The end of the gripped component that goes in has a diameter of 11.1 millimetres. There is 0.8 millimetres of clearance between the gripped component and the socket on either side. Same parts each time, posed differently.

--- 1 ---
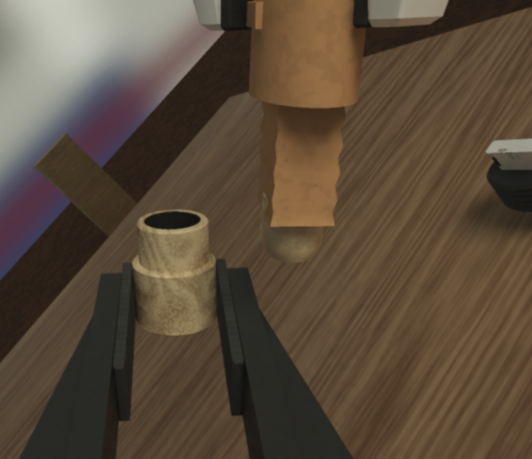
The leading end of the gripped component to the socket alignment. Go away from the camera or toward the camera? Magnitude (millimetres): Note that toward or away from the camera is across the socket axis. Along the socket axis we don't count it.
20.8 mm away

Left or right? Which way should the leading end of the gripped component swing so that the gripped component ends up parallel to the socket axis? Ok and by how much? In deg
2 deg right

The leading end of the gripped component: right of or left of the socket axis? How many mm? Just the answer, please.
23.5 mm right

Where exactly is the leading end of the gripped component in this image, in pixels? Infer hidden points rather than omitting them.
[289, 253]

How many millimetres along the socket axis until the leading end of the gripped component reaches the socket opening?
0.3 mm

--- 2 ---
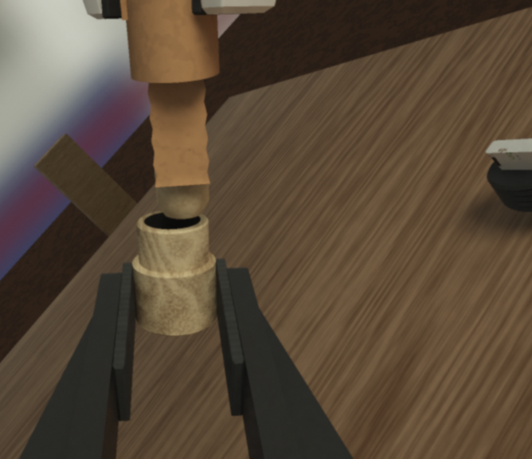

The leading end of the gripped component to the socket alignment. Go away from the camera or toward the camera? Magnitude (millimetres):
3.5 mm away

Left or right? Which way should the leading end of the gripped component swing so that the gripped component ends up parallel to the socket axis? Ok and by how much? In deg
2 deg left

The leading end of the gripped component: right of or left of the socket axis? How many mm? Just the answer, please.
2.6 mm right

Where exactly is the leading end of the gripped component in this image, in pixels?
[183, 211]

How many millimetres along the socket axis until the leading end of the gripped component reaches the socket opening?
2.9 mm

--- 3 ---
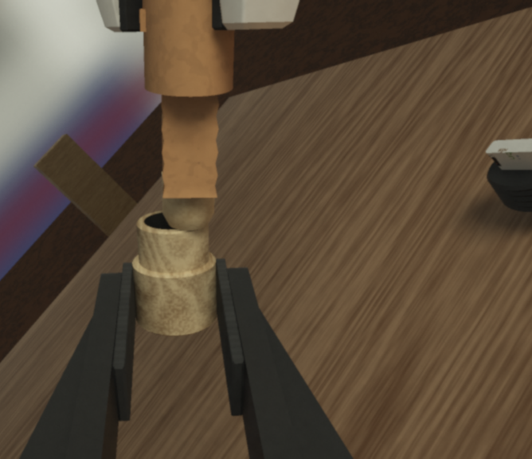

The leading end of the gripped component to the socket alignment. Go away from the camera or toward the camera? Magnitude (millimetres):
3.5 mm away

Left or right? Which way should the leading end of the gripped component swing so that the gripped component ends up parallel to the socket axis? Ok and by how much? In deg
2 deg right

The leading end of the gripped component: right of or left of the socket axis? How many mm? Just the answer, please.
3.5 mm right

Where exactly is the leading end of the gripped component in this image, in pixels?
[188, 223]

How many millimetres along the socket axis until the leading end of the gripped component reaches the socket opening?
0.3 mm

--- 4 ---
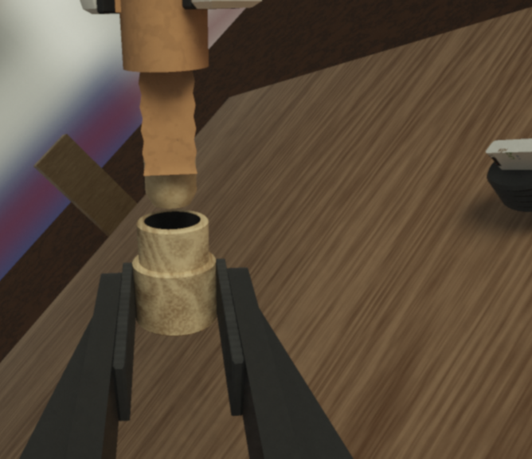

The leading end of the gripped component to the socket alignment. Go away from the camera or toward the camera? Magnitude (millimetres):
0.0 mm

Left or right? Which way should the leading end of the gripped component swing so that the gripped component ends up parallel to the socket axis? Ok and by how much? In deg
0 deg

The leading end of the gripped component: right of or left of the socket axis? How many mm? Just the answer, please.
0.0 mm

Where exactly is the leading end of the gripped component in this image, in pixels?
[171, 202]

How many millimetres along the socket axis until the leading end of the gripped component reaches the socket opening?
4.0 mm

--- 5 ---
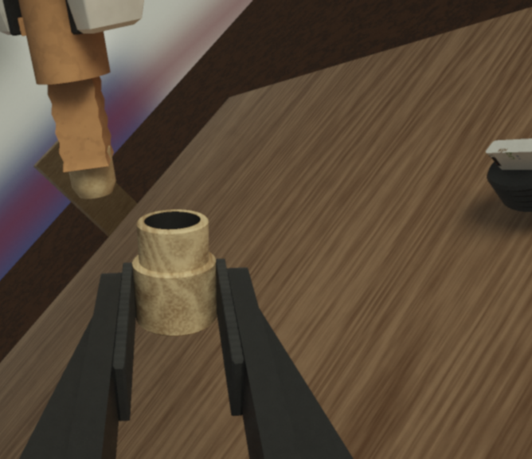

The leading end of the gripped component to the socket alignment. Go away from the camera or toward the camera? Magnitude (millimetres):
21.4 mm toward

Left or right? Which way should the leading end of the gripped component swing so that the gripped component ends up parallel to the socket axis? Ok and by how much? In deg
6 deg left

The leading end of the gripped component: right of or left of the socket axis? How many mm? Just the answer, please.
17.5 mm left

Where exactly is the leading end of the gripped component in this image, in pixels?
[95, 193]

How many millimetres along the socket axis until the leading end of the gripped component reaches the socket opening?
1.1 mm

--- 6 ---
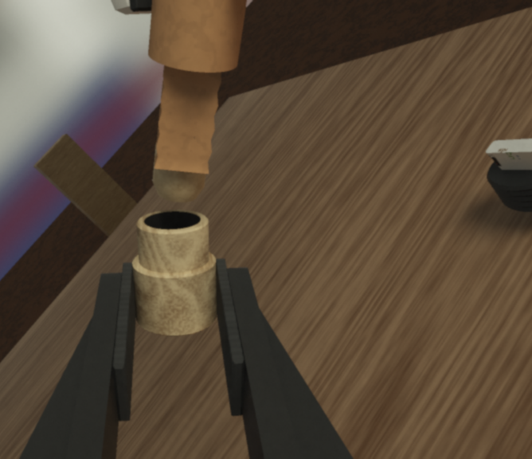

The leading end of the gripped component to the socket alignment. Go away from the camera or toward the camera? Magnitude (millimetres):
1.5 mm away

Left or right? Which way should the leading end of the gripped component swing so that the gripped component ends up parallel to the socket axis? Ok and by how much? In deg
8 deg right

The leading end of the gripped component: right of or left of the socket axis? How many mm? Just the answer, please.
1.3 mm right

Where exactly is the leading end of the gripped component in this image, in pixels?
[177, 194]

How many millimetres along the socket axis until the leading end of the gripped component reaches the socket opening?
6.3 mm

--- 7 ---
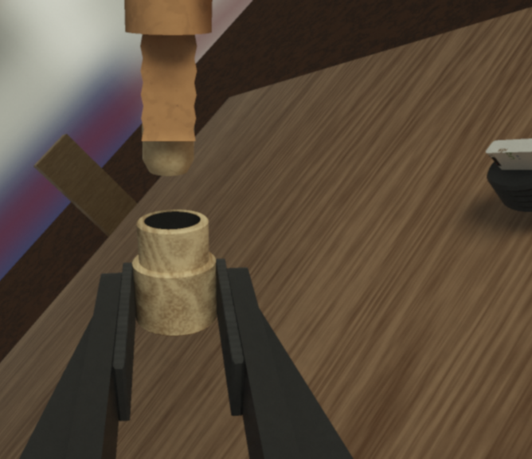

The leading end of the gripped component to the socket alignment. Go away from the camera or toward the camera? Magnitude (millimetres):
2.0 mm toward

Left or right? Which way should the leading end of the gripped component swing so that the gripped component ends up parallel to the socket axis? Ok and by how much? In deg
2 deg right

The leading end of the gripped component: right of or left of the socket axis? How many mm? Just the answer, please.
0.4 mm left

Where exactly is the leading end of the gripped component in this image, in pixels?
[168, 170]

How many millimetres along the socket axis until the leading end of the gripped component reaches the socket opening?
10.8 mm

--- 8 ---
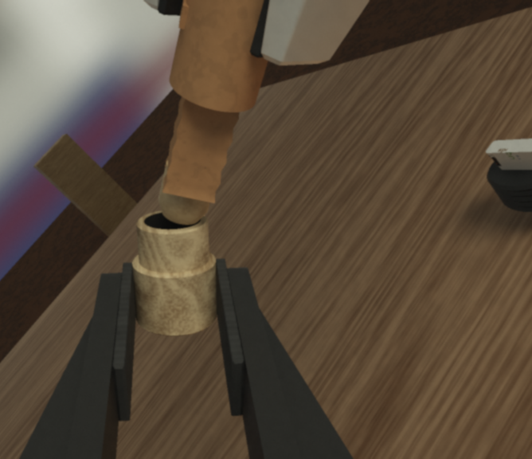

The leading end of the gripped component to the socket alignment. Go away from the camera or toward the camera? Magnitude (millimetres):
0.6 mm away

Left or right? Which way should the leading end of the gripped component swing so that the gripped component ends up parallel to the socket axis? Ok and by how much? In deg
14 deg right

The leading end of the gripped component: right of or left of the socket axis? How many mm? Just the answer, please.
1.9 mm right

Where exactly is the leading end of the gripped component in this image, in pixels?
[180, 214]

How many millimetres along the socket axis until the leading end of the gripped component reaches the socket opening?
1.5 mm
